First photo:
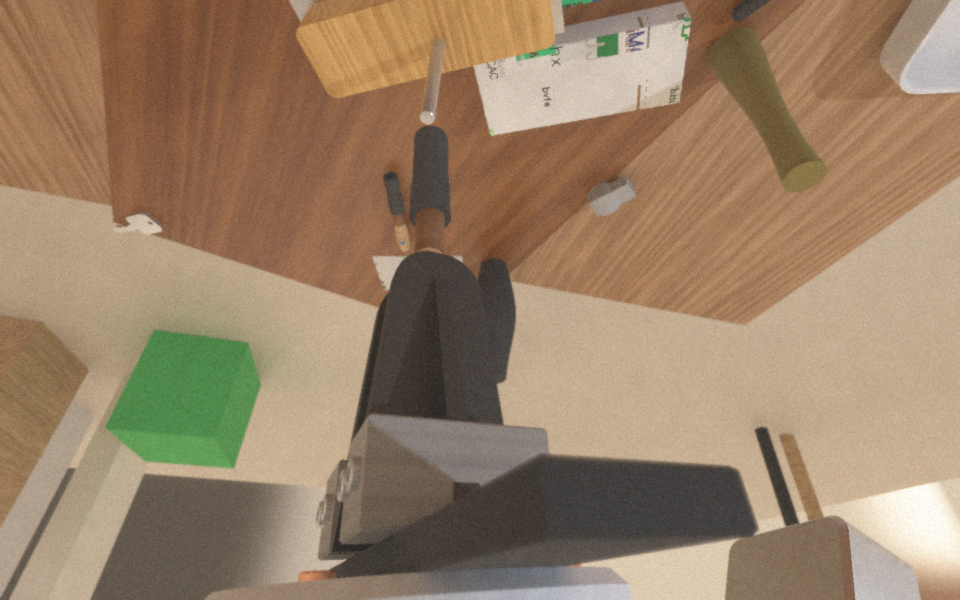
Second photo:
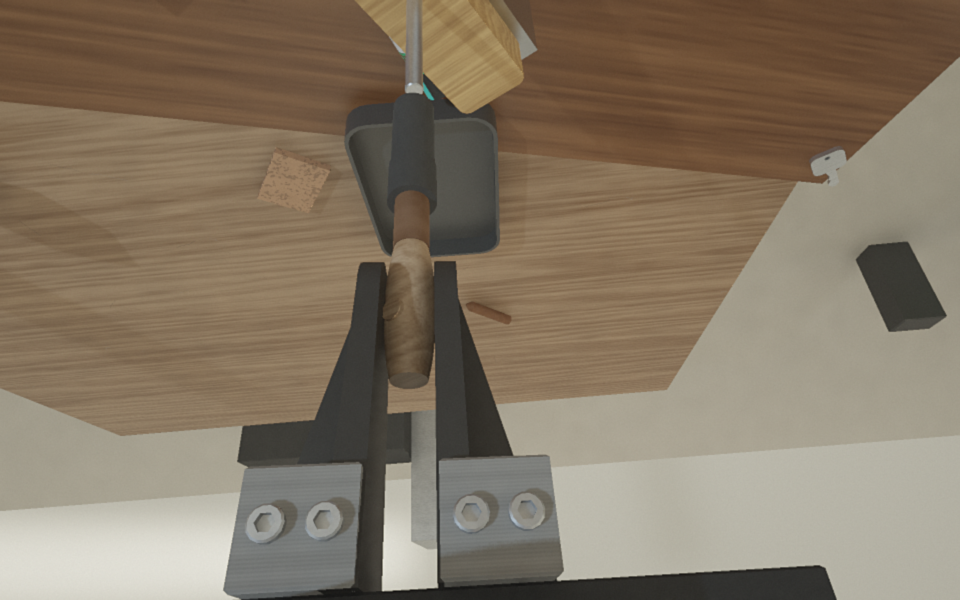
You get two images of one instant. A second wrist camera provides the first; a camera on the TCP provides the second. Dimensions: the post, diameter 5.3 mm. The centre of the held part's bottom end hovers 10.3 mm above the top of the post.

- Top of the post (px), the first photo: [427, 118]
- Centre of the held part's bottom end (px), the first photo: [431, 139]
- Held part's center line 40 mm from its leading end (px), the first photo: [429, 229]
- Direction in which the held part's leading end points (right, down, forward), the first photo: [-0.06, -0.84, 0.55]
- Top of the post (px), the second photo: [414, 91]
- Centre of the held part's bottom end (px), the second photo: [413, 109]
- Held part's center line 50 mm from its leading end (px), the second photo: [411, 248]
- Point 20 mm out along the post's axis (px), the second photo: [414, 141]
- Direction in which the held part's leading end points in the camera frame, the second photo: [-0.06, -0.84, 0.55]
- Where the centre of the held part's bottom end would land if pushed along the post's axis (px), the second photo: [413, 84]
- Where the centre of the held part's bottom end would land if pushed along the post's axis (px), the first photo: [433, 121]
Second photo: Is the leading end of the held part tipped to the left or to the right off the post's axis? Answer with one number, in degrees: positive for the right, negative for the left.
0.6
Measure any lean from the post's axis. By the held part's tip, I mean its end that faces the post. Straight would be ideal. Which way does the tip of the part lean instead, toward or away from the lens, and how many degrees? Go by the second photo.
Away from the lens, 4.5°
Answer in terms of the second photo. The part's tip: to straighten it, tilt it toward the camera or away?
Toward, by 4.5°.
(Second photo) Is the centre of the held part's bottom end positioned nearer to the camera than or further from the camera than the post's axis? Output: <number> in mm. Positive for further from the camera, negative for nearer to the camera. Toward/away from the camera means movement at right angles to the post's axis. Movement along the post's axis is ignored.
-2
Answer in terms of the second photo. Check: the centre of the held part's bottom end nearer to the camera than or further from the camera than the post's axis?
Nearer
